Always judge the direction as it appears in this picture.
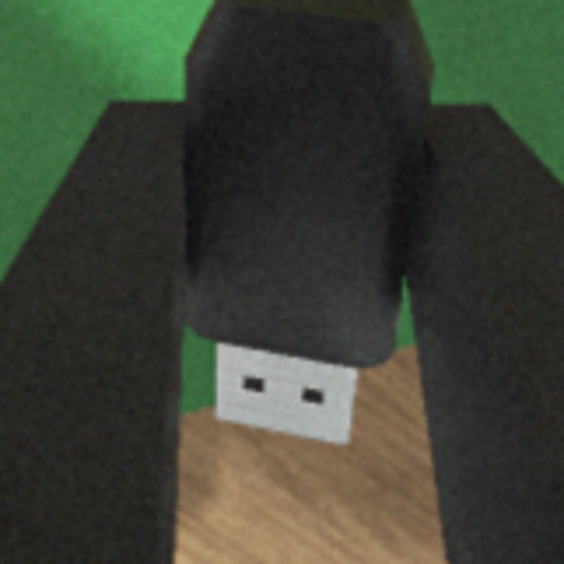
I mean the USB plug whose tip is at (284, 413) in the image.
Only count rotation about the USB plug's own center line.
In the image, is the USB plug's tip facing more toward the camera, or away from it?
away
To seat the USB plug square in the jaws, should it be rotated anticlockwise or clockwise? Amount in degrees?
anticlockwise, 13 deg
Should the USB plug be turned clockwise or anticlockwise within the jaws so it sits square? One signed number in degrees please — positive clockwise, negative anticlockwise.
-13
